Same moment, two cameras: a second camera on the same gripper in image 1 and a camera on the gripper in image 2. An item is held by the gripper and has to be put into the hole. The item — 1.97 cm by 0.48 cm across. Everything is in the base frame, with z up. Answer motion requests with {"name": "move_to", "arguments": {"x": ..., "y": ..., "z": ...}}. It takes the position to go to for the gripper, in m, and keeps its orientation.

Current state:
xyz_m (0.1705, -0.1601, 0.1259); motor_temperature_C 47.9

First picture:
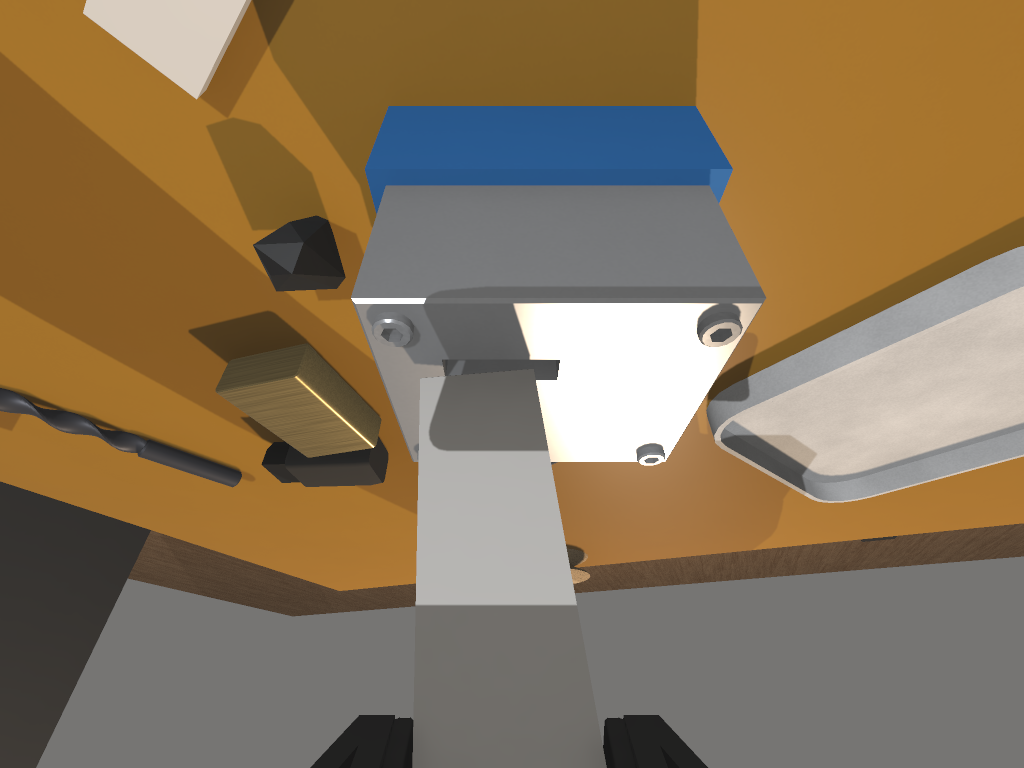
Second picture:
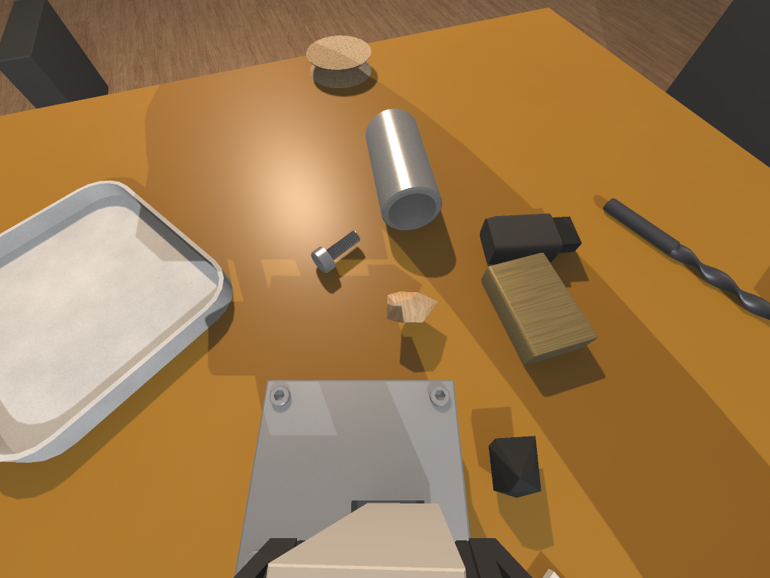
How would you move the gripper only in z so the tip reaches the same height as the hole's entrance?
{"name": "move_to", "arguments": {"x": 0.1705, "y": -0.1601, "z": 0.1234}}
